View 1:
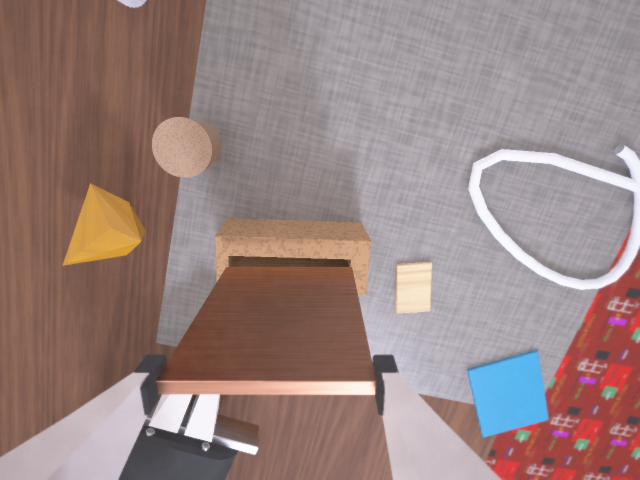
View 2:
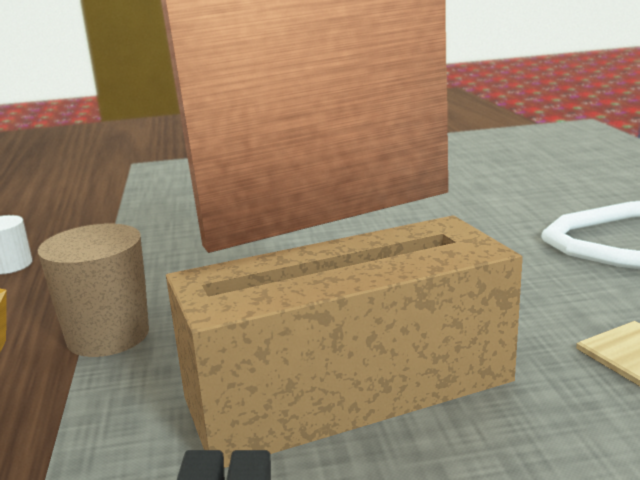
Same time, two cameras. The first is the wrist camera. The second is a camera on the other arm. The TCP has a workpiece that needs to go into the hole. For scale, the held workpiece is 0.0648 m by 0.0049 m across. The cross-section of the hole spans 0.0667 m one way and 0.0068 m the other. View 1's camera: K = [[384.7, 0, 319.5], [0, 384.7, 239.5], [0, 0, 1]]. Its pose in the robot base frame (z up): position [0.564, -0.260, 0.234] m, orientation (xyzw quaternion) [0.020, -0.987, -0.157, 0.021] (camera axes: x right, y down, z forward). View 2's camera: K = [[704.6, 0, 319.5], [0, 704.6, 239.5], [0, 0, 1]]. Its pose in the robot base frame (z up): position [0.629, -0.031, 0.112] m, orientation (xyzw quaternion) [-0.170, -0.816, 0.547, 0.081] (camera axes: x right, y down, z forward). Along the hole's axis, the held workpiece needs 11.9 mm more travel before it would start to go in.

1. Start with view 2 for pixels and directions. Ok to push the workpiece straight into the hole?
No. Turn the workpiece 3° clockwise, as seen from its back end. Then guide it straight in.
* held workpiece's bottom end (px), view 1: [289, 270]
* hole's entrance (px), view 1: [289, 263]
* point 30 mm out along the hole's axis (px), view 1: [287, 286]
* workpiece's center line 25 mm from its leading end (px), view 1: [285, 292]
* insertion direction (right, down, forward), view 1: [-0.04, -0.31, 0.95]
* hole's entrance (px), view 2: [334, 262]
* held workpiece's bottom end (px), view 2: [331, 218]
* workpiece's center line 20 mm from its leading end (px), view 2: [325, 139]
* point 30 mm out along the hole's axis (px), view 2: [328, 147]
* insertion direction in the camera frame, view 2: [0.05, 0.92, 0.39]
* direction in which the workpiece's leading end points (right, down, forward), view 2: [0.09, 0.91, 0.40]
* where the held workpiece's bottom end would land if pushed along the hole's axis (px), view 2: [334, 261]
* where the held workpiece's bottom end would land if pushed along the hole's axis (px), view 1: [290, 262]
